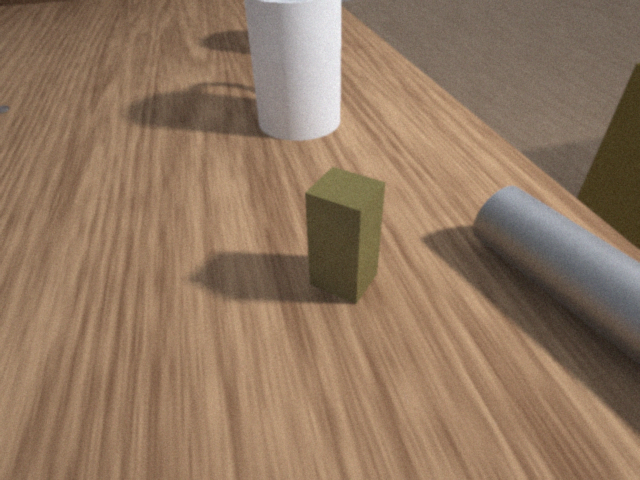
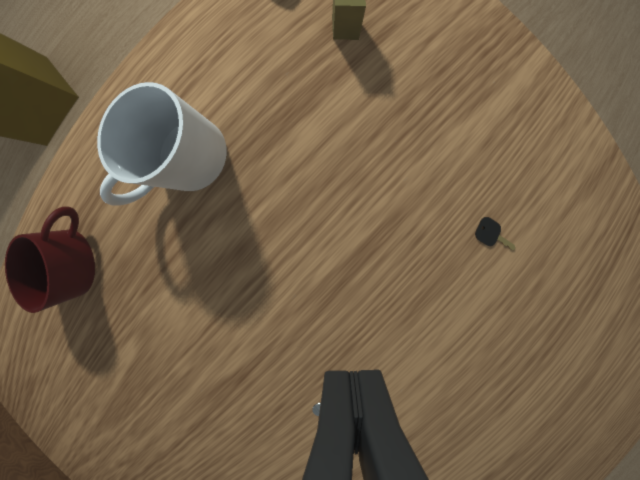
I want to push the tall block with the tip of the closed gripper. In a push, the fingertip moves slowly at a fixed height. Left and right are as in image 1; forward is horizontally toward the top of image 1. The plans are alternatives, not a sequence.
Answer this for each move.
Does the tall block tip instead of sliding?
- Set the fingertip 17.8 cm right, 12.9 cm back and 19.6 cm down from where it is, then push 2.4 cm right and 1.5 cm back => No
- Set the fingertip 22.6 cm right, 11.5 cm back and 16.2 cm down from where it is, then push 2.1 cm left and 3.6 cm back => Yes
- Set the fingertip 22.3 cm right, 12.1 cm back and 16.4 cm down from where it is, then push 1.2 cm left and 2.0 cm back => Yes
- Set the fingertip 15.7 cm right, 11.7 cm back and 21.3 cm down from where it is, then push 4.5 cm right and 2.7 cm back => No
